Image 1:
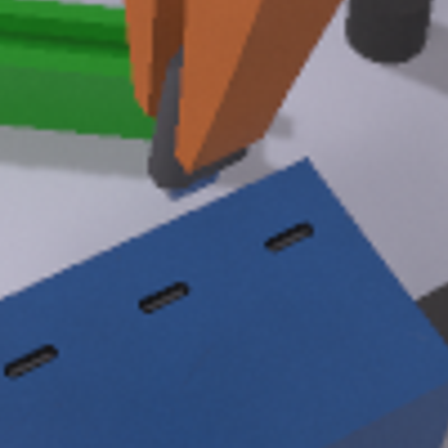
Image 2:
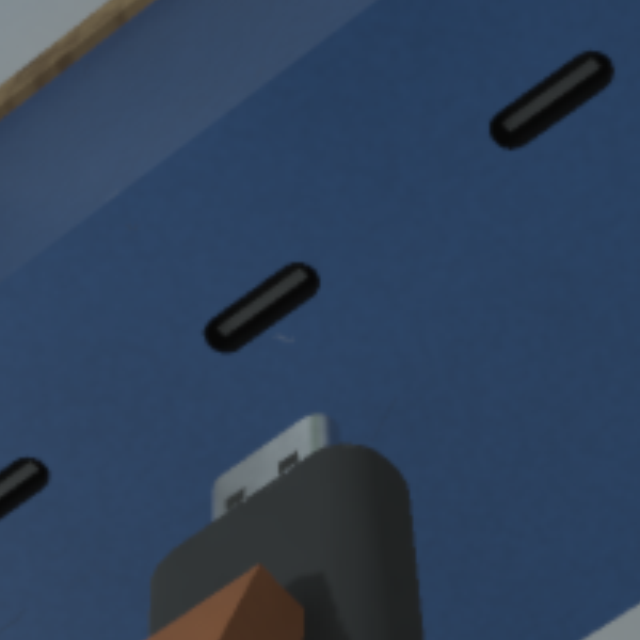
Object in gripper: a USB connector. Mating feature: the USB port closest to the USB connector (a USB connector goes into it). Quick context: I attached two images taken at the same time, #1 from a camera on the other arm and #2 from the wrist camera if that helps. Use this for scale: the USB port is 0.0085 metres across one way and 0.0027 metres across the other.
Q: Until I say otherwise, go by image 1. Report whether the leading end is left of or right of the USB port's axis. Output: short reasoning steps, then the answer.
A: Leading end at (191, 185), USB port at (164, 297)
Gap along the axis ≈ 24.5 mm
Pushed straight in, it lands at (179, 279)
Its miss has a component of 12.5 px right
Scale that way ≈ 6.7 px/mm
Offset = 12.5 / 6.7 = 1.9 mm
Answer: right

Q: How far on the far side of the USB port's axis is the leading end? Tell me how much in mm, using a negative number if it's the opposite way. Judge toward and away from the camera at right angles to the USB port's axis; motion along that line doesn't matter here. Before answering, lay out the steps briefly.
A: Image 1: leading end at (191, 185), USB port at (164, 297)
Image 2: leading end at (275, 460), USB port at (261, 308)
Let g be the gap along the axis, d the offset away from image 1's camera, and s the offset to the right in image 1
s ≈ 1.9 mm
In image 1 it looks 15.9 mm out along the axis: 0.53 g + 0.85 d = 15.9
In image 2 it looks 8.1 mm out along the axis: 0.46 g - 0.88 d - 0.11 s = 8.1
Solving: g = 24.6 mm, d = 3.4 mm
Answer: 3.4

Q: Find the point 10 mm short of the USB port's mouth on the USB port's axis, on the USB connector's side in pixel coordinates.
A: (168, 260)

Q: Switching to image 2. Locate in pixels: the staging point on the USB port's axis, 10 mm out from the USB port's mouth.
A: (255, 386)

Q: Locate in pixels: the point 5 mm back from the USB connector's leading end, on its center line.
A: (277, 513)

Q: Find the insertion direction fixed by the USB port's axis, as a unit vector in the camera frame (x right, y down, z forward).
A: [0.01, -0.53, 0.85]

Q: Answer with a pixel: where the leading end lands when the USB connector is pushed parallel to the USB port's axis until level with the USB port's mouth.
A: (289, 258)
